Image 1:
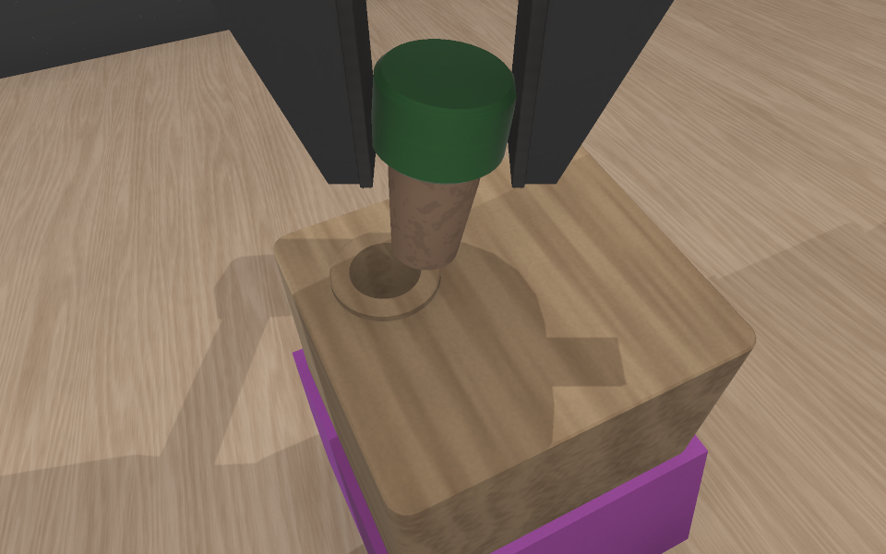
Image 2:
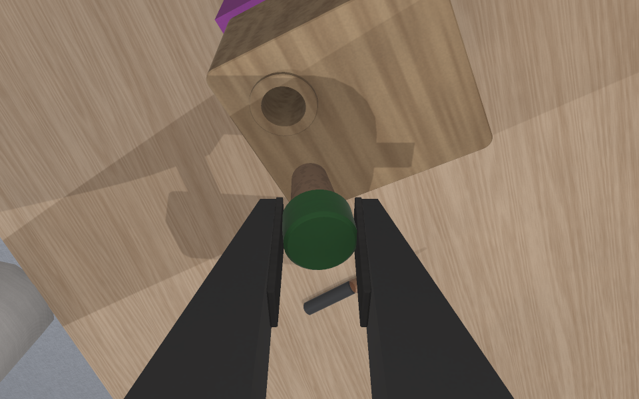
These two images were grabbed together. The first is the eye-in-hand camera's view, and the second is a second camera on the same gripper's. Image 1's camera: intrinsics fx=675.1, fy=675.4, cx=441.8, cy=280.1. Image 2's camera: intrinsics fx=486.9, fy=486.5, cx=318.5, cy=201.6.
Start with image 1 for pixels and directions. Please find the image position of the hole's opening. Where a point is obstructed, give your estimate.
(385, 269)
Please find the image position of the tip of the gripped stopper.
(424, 246)
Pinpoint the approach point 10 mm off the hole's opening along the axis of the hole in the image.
(381, 237)
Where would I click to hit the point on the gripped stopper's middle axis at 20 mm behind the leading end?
(437, 149)
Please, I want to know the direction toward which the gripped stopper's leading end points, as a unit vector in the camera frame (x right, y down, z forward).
[-0.11, 0.68, 0.73]
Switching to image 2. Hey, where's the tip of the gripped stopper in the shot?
(309, 178)
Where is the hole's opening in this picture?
(283, 107)
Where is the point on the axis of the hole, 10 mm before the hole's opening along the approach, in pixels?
(281, 122)
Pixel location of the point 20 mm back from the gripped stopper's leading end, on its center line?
(316, 215)
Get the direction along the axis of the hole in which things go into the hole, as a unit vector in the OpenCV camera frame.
[0.00, -0.64, 0.77]
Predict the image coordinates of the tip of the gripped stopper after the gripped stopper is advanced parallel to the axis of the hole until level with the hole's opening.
(310, 140)
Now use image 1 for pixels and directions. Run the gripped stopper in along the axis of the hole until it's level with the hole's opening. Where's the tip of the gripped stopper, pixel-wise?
(427, 321)
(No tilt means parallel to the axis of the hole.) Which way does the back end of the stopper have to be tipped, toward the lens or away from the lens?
Toward the lens
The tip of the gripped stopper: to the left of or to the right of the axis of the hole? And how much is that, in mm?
8 mm right
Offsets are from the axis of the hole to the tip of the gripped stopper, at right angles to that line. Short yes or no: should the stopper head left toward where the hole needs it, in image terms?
Yes
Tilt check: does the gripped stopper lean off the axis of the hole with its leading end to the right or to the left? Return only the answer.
Left
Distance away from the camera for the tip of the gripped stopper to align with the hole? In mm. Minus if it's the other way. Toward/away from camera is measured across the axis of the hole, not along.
14
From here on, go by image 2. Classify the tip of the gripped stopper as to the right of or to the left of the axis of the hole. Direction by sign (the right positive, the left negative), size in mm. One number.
10
